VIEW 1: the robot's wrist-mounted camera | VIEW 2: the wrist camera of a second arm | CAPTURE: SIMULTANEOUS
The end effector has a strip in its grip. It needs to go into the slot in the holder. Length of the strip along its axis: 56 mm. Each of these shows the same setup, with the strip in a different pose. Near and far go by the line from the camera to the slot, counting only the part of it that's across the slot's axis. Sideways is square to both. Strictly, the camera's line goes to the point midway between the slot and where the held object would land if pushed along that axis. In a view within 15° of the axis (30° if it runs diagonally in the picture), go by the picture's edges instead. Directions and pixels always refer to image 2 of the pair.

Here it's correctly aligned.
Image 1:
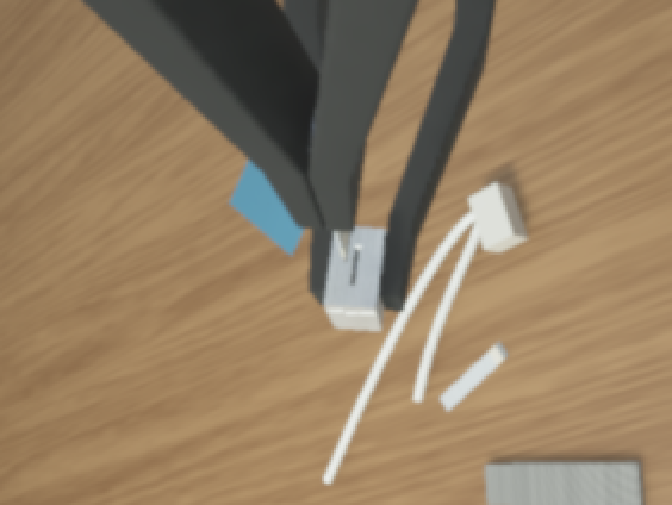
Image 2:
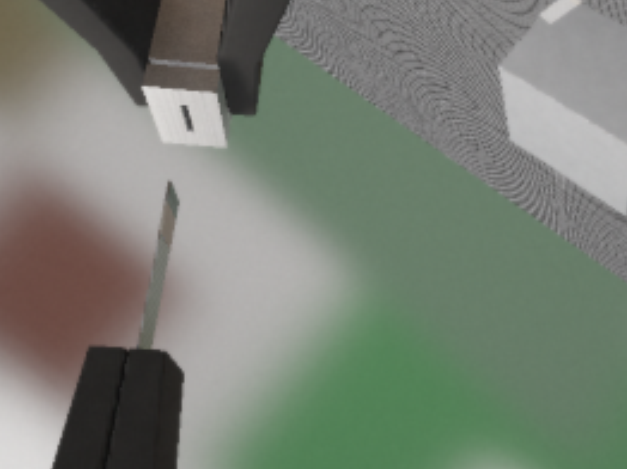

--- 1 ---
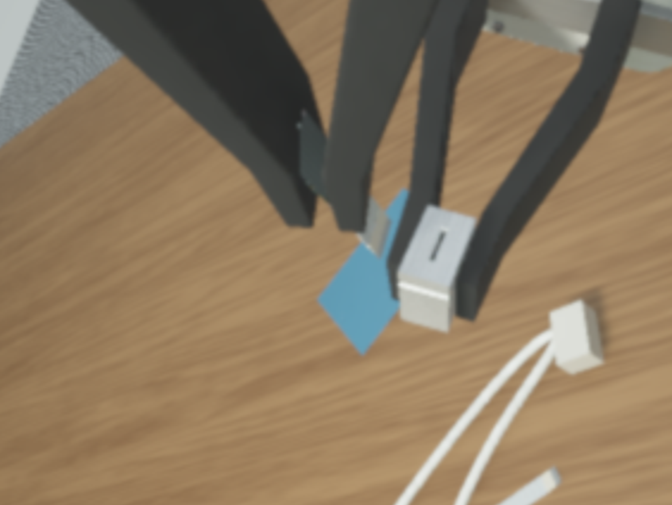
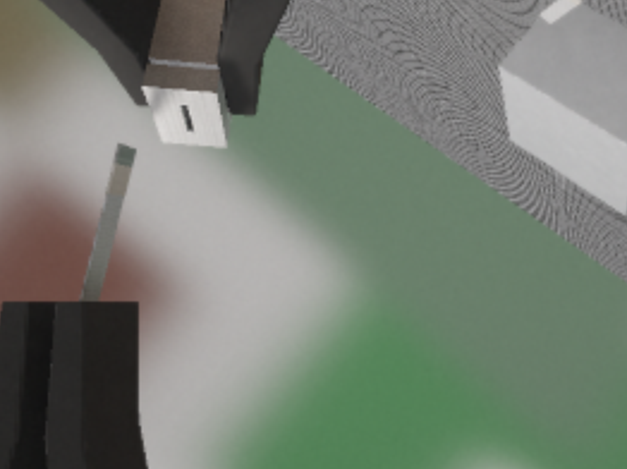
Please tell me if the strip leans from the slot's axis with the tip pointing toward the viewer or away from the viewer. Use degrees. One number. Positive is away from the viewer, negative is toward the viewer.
-22

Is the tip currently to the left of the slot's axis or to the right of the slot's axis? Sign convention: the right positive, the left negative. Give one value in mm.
-10.2

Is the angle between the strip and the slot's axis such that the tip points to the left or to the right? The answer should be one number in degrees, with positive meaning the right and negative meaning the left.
2

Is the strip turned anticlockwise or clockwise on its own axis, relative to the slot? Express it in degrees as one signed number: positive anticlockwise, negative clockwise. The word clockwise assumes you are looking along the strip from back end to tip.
2

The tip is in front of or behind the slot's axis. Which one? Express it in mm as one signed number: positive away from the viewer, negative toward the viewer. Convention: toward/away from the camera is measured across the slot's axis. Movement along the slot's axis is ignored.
8.8

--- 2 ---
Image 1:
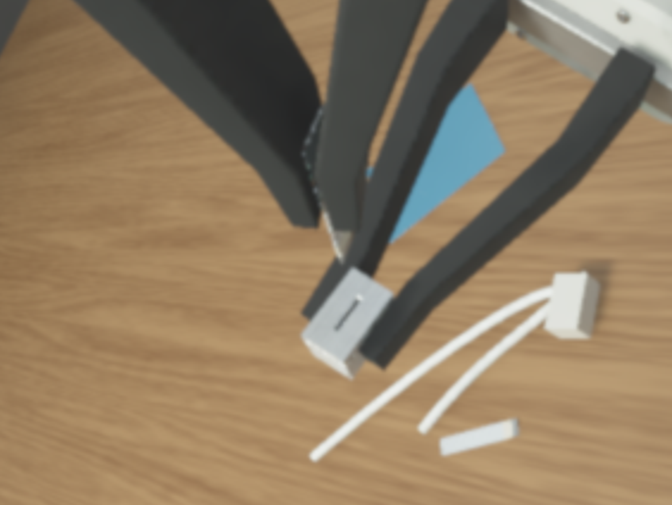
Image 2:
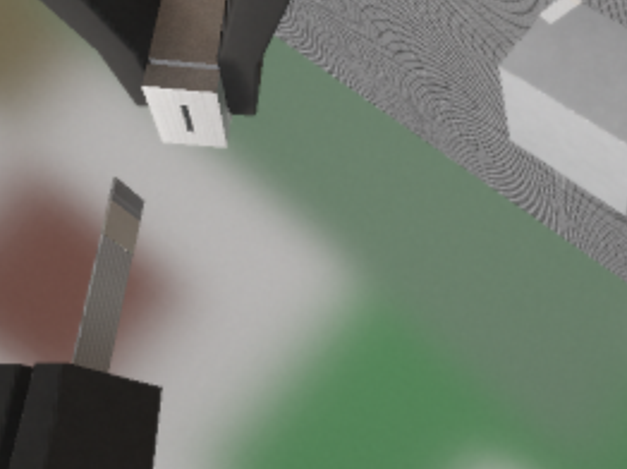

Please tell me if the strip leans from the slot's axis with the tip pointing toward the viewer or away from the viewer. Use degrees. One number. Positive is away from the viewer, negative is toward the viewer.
0

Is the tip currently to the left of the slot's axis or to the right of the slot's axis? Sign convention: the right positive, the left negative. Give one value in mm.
-7.6

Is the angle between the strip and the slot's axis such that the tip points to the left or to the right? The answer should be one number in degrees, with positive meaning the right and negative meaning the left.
0

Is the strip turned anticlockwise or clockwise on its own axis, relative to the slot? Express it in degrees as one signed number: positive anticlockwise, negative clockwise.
16

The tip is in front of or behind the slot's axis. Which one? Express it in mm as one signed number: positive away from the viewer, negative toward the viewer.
-9.7
